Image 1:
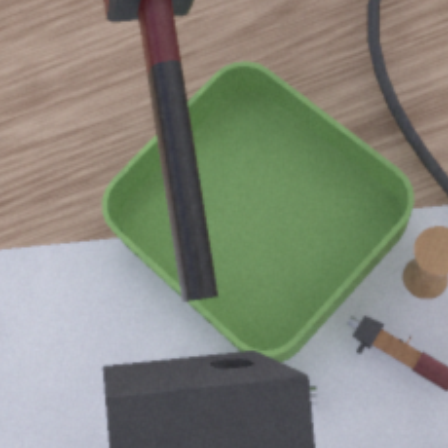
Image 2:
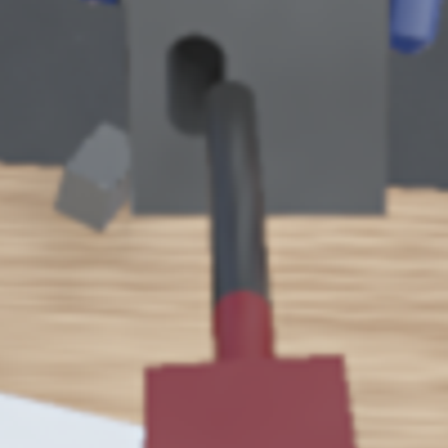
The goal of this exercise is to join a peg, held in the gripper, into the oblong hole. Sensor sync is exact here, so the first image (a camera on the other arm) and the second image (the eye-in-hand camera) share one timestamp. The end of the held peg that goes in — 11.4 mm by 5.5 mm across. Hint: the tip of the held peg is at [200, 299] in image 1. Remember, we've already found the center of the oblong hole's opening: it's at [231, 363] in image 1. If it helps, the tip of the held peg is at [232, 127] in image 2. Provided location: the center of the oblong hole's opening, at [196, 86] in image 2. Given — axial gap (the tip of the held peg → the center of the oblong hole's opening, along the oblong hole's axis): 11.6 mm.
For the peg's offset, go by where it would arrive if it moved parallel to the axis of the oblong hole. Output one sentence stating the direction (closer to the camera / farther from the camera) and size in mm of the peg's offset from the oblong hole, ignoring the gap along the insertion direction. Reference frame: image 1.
The peg is 1 mm closer to the camera.
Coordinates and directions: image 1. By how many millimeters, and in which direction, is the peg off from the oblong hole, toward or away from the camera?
1 mm toward the camera
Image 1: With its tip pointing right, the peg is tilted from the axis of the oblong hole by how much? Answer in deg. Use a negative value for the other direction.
4
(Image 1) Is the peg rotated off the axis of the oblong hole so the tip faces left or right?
Right
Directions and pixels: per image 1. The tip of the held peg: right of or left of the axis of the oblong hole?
Left
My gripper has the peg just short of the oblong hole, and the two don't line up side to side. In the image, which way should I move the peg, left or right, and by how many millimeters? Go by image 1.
Right, 4 mm
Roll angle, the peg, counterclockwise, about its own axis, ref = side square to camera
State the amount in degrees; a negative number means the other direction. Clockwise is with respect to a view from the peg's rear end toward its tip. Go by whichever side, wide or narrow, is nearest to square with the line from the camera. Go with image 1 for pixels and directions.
10
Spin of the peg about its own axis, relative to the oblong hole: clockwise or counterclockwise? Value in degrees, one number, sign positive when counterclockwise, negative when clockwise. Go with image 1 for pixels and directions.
2
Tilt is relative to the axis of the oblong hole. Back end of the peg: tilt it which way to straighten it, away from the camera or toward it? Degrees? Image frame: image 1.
Toward the camera, 2°
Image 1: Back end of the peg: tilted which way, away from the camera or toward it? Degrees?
Away from the camera, 2°
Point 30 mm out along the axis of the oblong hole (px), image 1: [216, 192]
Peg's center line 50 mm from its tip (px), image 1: [156, 22]
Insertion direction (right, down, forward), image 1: [0.09, 1.00, -0.04]
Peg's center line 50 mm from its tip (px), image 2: [247, 409]
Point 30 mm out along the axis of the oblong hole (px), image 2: [179, 209]
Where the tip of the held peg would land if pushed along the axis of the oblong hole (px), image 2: [235, 83]
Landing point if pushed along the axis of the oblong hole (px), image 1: [205, 366]
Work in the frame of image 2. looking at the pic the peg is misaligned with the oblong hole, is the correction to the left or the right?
to the left
